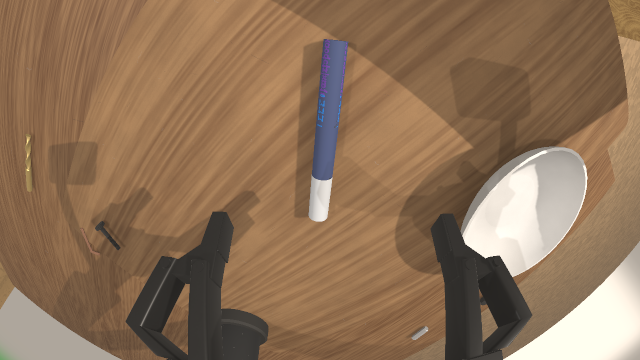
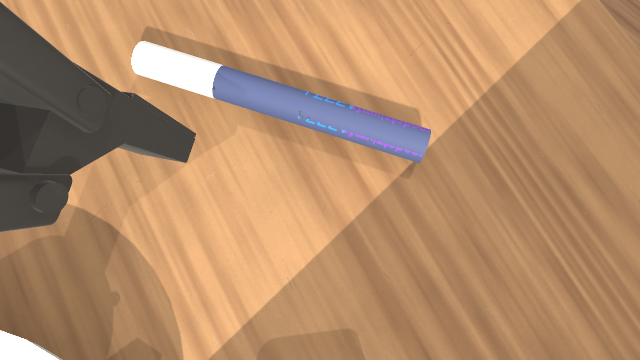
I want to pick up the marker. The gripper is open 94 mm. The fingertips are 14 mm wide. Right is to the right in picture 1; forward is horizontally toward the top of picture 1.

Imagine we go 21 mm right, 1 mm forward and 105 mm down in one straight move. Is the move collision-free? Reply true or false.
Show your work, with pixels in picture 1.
Path of the gripper's tip: [336, 222] to [354, 132]
Height above the table: 98 mm to -7 mm
After 98 mm, a finger hits the table at [283, 142].
Answer: false
